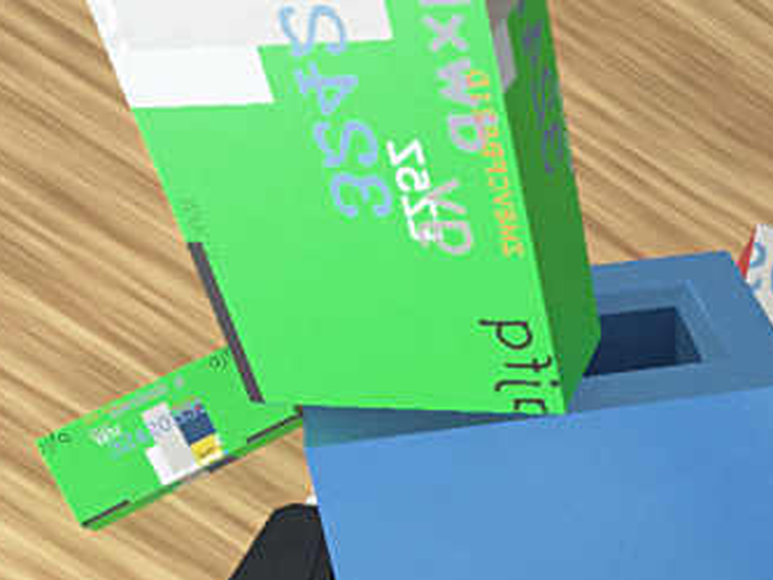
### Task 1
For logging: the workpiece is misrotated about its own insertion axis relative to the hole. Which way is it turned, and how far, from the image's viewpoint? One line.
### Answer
clockwise 25 degrees

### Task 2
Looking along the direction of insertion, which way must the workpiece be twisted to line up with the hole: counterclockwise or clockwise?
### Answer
counterclockwise

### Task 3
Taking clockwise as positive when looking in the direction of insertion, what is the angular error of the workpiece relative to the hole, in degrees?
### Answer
25°

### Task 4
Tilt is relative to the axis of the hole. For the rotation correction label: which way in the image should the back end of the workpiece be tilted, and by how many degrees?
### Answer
Right, 6°

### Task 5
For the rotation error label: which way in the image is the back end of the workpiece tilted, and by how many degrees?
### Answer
Left, 6°

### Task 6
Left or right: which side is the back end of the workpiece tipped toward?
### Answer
Left

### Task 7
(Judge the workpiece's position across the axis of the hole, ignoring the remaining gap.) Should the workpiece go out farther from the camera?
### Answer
Yes

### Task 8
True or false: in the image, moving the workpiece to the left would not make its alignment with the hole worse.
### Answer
False
